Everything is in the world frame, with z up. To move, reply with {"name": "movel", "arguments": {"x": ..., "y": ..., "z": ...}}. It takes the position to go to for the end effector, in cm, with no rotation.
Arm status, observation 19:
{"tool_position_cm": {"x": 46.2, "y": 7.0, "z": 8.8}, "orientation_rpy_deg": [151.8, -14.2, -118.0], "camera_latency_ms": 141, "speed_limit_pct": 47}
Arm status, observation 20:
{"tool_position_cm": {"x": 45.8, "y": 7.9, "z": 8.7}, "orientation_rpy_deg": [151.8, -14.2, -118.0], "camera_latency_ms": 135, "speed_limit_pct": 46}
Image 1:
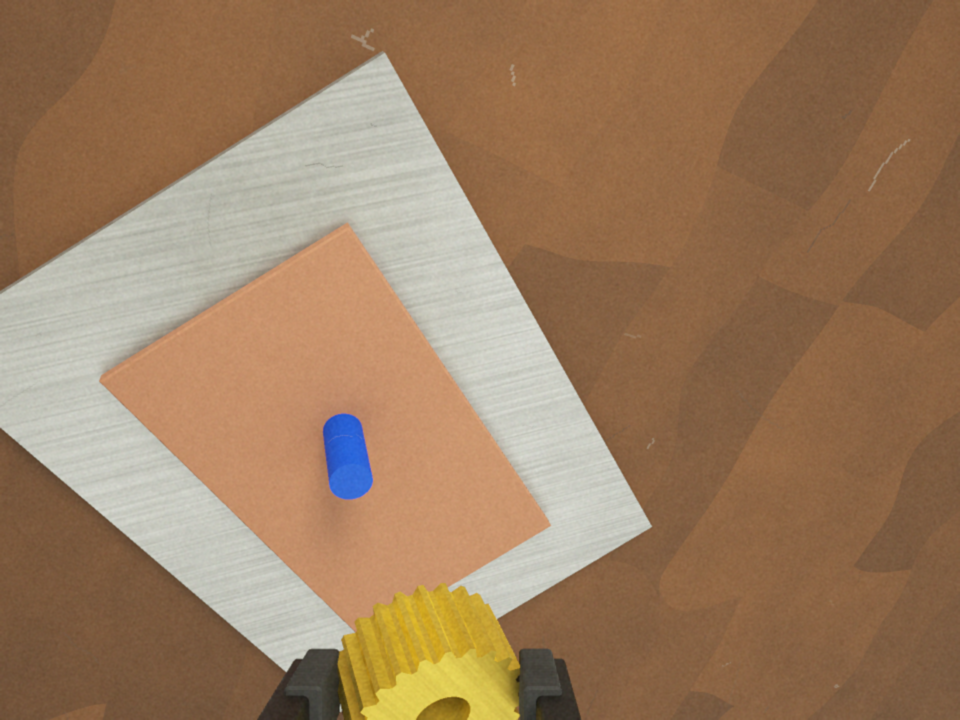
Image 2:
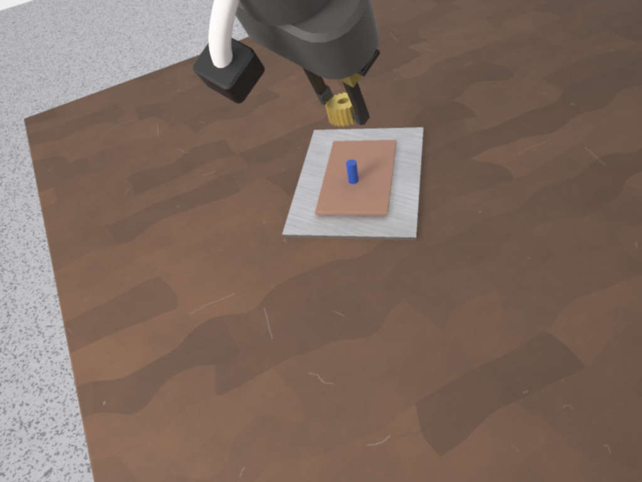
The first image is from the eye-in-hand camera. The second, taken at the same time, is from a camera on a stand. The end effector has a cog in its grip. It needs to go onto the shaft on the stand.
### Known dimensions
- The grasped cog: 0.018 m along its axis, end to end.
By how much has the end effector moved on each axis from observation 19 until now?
{"x": -0.4, "y": 0.9, "z": -0.1}
